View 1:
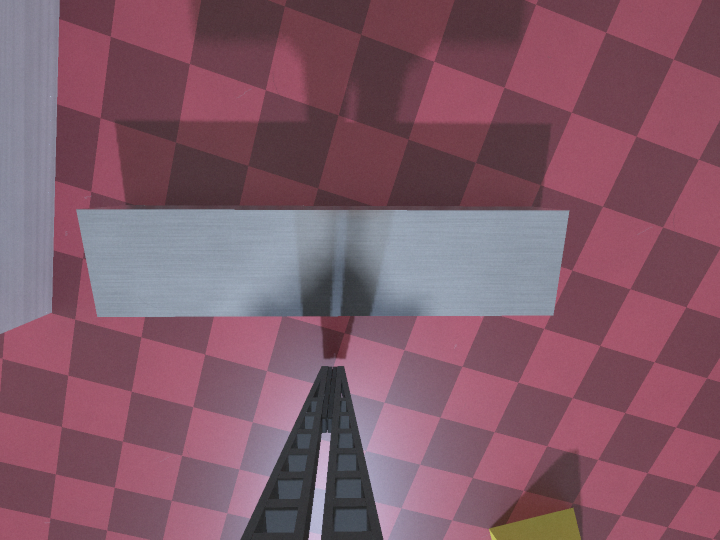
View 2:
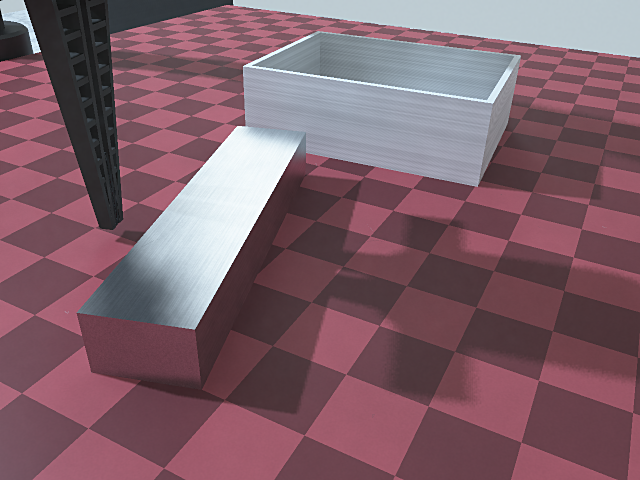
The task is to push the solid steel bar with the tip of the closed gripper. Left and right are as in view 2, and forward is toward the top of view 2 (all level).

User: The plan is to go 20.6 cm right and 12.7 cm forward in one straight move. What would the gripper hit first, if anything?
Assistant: The solid steel bar
